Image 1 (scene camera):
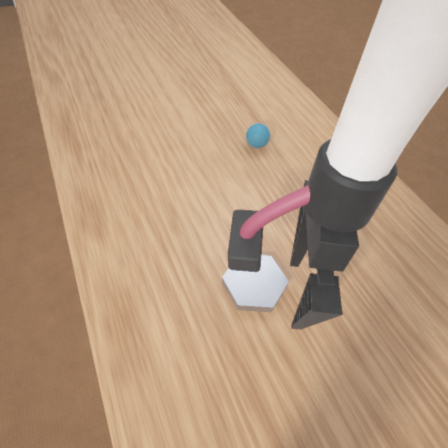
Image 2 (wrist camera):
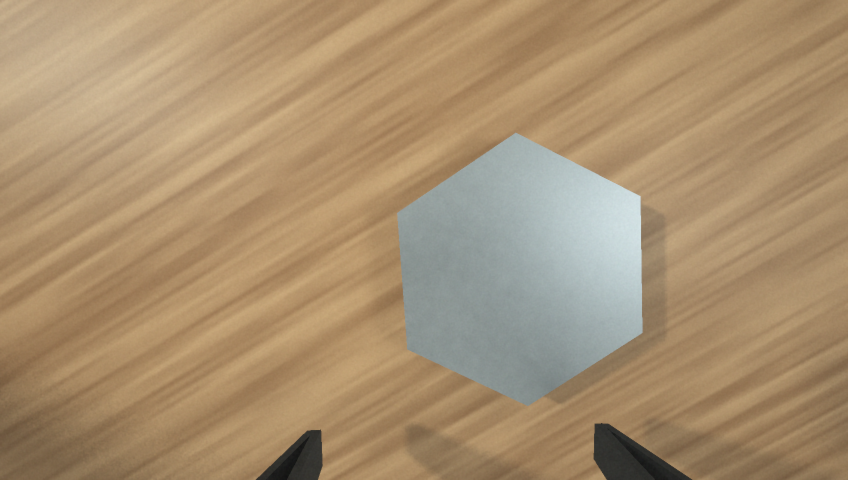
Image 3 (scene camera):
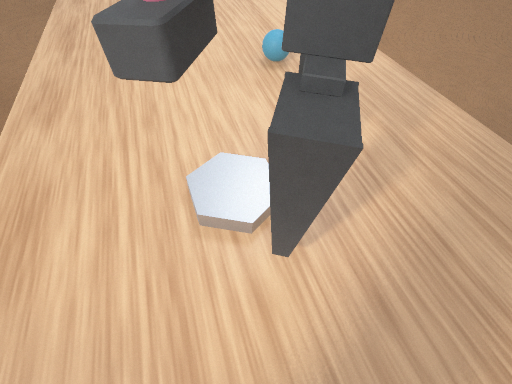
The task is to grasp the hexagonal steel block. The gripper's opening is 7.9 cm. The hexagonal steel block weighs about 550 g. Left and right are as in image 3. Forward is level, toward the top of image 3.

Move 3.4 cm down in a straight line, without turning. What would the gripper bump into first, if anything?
The table
